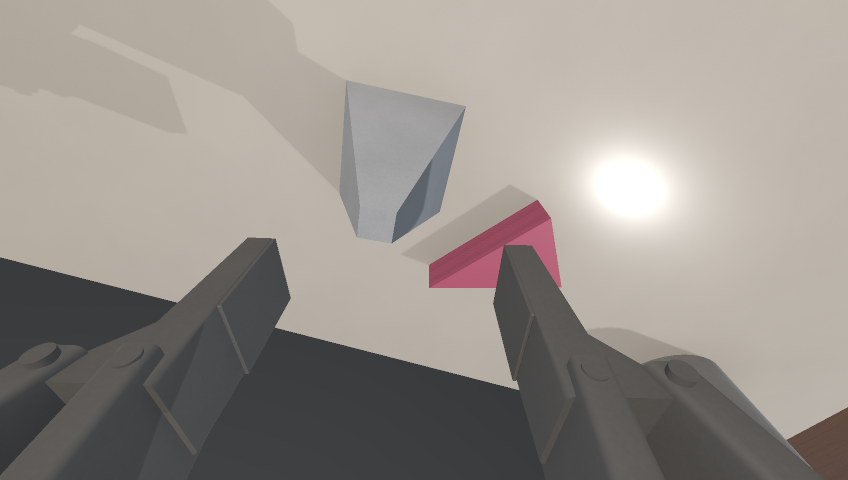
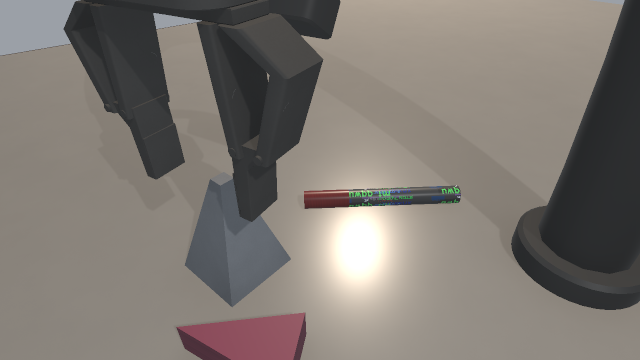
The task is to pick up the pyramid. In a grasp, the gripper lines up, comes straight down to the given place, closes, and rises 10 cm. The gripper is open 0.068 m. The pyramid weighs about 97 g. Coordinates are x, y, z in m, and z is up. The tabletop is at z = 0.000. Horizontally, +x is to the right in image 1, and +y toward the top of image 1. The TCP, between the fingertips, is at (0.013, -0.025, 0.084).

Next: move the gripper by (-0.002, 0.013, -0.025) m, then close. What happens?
It's held firmly, and lifts cleanly.
